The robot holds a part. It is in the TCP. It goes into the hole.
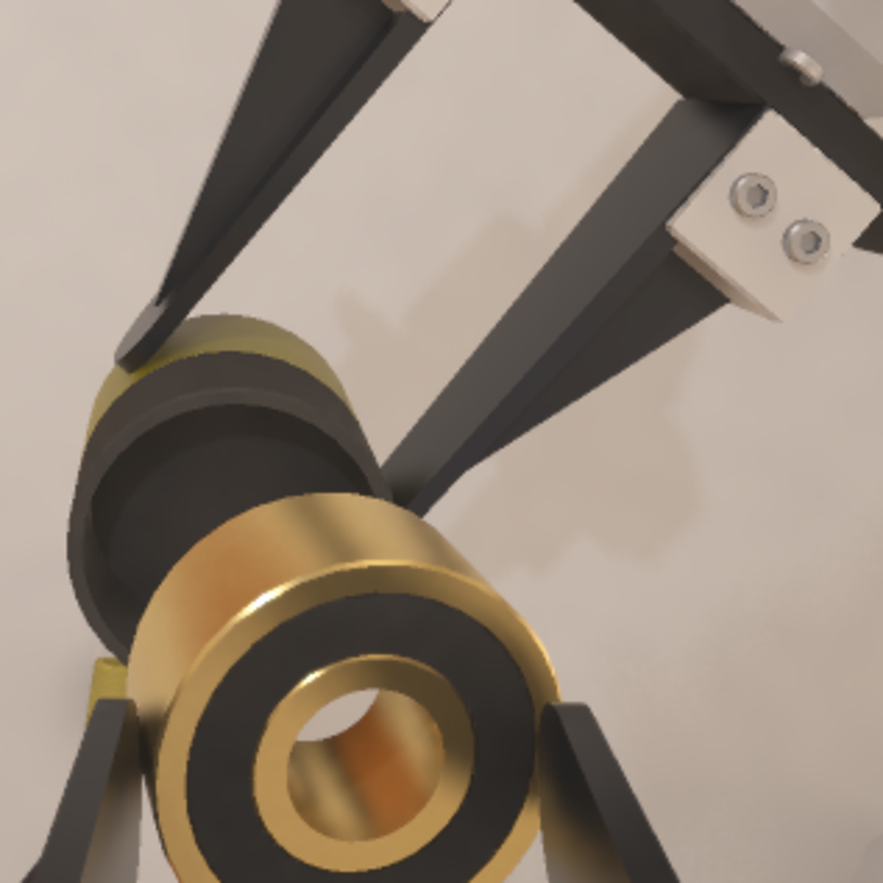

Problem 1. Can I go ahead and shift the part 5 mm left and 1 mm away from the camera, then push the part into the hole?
No. Tilt the part's back end 9.5° left, pivoting on its leading end. Then make that move, and slide it straight in.

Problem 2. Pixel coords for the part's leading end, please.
[314, 674]

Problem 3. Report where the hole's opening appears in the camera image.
[233, 549]

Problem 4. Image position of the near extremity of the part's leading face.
[287, 497]

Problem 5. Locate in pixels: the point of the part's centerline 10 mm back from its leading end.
[352, 741]

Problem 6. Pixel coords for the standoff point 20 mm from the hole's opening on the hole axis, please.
[244, 645]

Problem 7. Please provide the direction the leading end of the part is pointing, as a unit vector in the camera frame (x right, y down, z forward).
[-0.19, -0.16, 0.97]

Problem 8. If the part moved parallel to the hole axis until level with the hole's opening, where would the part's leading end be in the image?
[284, 535]
